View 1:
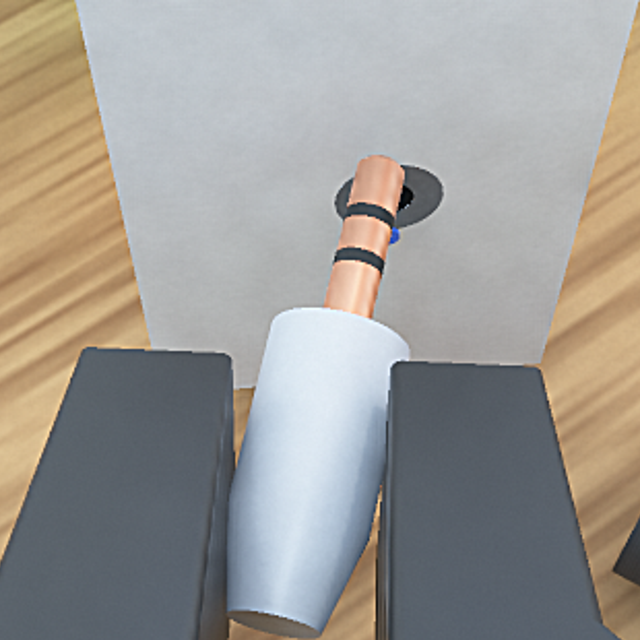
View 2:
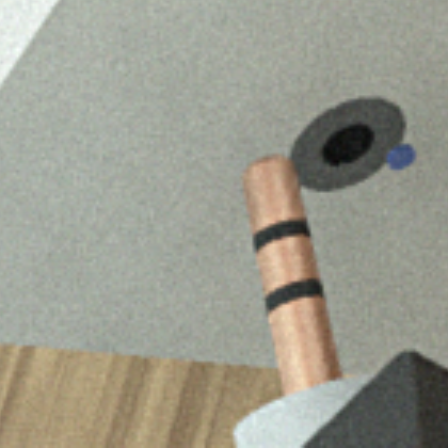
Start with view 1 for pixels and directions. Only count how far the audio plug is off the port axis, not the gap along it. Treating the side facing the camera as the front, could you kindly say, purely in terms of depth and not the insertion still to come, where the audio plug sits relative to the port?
In front of it
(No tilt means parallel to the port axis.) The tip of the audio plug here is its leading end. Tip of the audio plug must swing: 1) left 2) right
1
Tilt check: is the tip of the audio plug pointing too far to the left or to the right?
right
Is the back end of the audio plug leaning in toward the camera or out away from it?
away
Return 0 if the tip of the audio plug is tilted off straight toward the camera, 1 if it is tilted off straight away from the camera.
0
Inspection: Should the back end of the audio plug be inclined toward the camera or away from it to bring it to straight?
The back end should be inclined 5° toward the camera.
